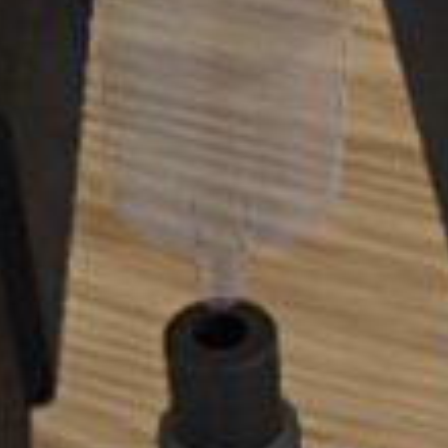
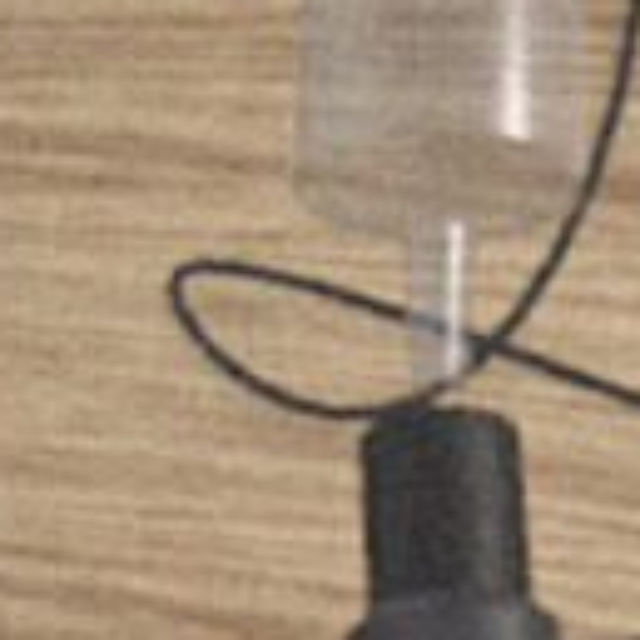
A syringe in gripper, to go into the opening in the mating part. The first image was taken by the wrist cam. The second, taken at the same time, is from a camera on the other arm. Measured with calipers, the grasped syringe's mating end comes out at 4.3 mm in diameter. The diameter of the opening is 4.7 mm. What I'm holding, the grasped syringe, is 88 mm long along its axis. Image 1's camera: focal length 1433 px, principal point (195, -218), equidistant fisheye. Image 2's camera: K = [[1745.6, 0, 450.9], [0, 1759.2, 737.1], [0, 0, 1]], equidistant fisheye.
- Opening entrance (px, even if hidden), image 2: (438, 432)
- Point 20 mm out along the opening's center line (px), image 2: (417, 132)
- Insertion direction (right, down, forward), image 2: [0.07, 0.98, -0.17]
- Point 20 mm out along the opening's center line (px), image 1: (202, 135)
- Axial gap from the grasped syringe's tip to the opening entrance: 3.3 mm
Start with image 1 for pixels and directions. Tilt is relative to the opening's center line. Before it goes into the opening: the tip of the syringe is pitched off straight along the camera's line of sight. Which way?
Away from the lens
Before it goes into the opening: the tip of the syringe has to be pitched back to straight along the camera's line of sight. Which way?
Toward the lens
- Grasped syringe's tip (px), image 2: (437, 386)
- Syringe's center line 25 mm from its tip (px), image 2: (441, 19)
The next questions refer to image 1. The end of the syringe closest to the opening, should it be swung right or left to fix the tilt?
It should be swung right.
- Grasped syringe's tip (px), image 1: (219, 292)
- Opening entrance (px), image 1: (219, 331)
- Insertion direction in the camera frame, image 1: [0.07, 0.93, 0.36]
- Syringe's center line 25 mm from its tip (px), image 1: (222, 44)
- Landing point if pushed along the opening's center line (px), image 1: (221, 321)
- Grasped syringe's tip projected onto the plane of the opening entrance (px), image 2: (441, 438)
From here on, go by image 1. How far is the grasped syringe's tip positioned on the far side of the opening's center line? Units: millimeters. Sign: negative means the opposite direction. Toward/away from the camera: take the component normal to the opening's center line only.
+1.2
